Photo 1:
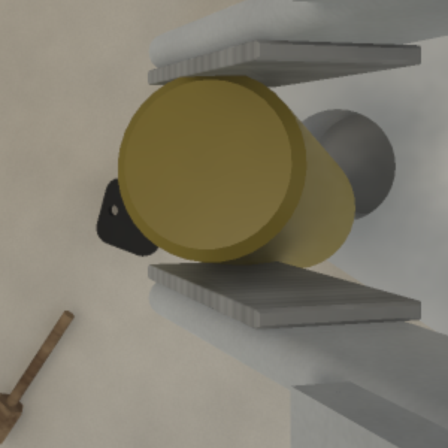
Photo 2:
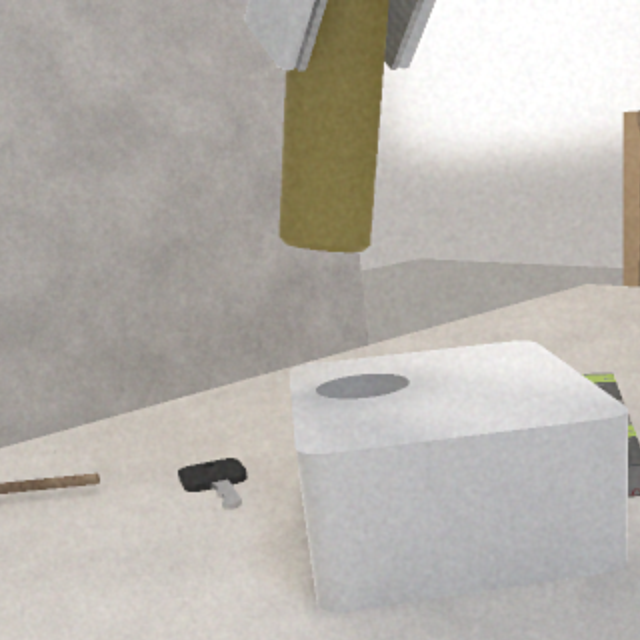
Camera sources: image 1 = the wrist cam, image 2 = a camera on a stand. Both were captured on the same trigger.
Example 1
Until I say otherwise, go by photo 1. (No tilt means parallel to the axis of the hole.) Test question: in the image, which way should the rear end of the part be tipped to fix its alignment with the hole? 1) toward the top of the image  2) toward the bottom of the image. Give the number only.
2
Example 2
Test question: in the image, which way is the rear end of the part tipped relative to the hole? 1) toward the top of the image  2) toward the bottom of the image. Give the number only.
1
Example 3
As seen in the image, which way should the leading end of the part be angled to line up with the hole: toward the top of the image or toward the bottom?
top
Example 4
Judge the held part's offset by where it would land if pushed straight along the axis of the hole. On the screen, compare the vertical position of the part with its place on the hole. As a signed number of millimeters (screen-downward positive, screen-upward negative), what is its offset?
+8.7 mm
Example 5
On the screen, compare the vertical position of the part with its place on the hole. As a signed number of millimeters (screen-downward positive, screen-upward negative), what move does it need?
-8.7 mm
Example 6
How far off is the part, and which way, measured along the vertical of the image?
8.7 mm toward the bottom
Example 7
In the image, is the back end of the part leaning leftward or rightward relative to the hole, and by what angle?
Rightward, 6°
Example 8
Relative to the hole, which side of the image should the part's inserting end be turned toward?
Right
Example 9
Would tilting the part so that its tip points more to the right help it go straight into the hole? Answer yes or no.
yes
